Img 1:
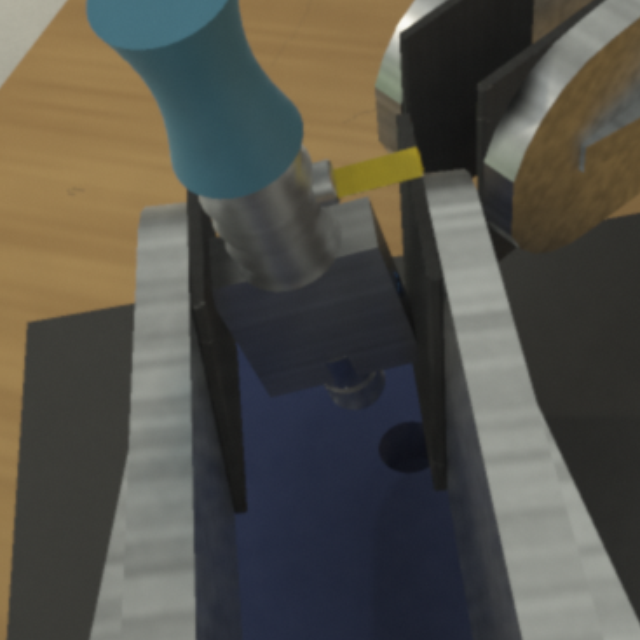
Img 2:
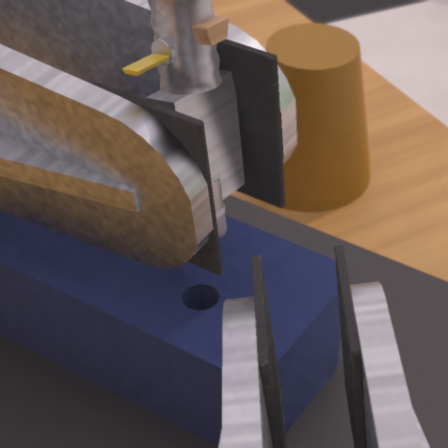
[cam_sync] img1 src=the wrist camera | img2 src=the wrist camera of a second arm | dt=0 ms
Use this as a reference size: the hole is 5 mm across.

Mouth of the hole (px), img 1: x=410, y=446
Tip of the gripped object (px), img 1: x=358, y=387
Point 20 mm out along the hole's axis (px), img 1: x=378, y=275
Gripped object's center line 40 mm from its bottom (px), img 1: x=182, y=33
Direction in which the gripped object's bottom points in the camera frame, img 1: [0.28, 0.54, 0.80]
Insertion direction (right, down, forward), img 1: [0.18, 0.68, 0.71]
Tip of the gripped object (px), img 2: x=210, y=234
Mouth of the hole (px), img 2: x=200, y=297
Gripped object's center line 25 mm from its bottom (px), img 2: x=185, y=37
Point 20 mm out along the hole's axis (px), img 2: x=190, y=171
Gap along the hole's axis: 8.5 mm
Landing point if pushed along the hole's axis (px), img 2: x=213, y=284
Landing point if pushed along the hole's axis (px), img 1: x=373, y=453

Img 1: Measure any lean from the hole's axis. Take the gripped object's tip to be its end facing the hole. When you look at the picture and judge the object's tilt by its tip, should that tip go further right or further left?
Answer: The tip should go further left.

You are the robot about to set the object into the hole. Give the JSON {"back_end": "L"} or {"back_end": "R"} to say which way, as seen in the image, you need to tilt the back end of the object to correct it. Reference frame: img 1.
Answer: {"back_end": "R"}

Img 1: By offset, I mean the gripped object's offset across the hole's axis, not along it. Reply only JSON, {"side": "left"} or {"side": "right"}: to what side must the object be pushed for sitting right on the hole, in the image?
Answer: {"side": "right"}

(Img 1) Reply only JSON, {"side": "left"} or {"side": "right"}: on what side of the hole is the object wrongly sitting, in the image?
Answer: {"side": "left"}

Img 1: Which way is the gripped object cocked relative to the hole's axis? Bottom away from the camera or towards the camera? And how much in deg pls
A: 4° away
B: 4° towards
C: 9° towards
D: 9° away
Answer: D

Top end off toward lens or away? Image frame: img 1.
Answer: toward

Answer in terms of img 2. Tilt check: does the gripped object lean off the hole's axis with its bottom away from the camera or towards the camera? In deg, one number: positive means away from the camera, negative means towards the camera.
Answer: -11
